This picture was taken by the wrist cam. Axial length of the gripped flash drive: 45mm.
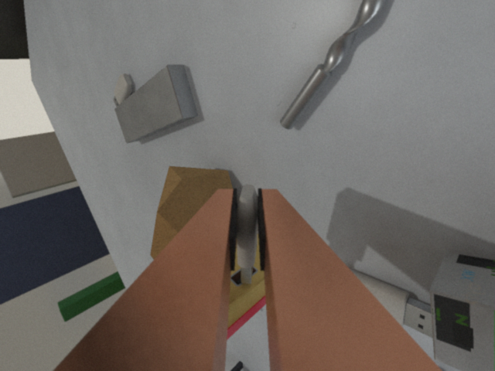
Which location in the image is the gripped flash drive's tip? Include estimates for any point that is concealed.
(247, 273)
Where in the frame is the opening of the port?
(243, 274)
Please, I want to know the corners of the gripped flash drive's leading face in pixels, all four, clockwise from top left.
(244, 263), (253, 264), (250, 284), (240, 283)
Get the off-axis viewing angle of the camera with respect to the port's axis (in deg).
37.5 degrees
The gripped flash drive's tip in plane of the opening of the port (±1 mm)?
yes
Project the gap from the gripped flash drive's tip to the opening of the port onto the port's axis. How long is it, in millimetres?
1 mm
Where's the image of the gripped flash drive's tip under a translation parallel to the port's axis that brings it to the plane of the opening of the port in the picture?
(247, 274)
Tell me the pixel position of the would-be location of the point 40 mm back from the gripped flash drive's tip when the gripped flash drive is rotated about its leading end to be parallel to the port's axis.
(262, 207)
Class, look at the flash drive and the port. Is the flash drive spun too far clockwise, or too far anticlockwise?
anticlockwise
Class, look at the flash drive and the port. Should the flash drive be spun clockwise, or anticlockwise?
clockwise
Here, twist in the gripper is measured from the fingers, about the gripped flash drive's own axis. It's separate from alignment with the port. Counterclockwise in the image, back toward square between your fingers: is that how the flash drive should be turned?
Yes
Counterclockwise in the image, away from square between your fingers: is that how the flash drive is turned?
No
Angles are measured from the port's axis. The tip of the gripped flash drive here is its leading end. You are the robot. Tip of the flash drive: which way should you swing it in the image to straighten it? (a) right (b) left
b
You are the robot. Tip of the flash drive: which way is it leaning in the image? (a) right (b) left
a
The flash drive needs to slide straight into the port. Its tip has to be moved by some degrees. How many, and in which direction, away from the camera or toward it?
3.1 degrees, away from the camera.
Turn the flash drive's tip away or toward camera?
away
